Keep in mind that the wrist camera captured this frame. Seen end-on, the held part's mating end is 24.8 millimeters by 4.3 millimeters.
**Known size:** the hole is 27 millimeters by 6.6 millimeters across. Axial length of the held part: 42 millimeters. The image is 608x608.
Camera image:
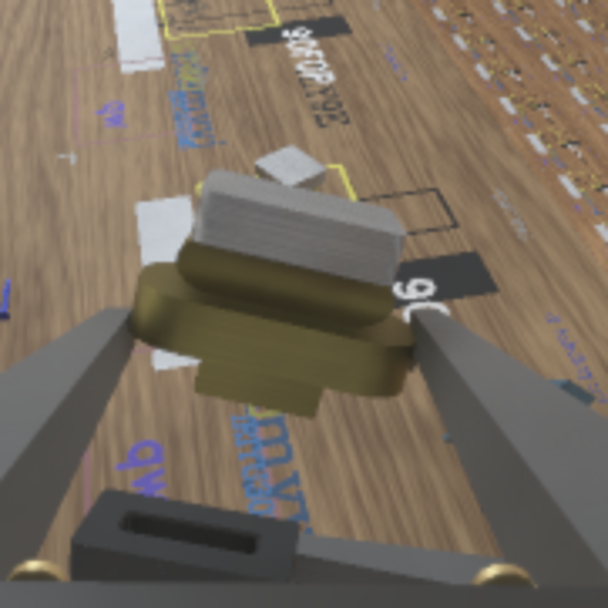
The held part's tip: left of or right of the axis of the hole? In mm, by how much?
Right, 9.9 mm
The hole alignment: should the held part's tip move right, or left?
Left
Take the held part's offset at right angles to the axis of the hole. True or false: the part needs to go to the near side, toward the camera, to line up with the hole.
True
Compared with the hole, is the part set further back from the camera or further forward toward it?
Further back
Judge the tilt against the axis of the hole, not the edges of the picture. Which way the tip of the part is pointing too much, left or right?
It points too much to the left.
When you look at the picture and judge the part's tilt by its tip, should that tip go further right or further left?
The tip should go further right.
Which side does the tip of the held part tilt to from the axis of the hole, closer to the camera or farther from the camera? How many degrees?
Closer, 3 deg
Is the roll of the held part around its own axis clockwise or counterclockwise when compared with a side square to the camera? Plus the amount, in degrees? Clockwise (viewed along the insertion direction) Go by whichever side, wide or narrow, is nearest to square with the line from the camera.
Counterclockwise, 3 deg
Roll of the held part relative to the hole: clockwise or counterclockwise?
Counterclockwise
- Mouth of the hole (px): (189, 531)
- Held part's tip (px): (254, 402)
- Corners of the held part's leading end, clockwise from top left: (197, 385), (311, 411), (312, 419), (195, 393)
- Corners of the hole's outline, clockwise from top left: (128, 511), (259, 535), (254, 553), (118, 528)
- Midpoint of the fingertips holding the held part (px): (272, 325)
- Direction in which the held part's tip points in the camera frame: [-0.23, 0.94, 0.24]
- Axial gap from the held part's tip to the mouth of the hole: 25.2 mm
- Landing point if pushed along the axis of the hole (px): (241, 514)
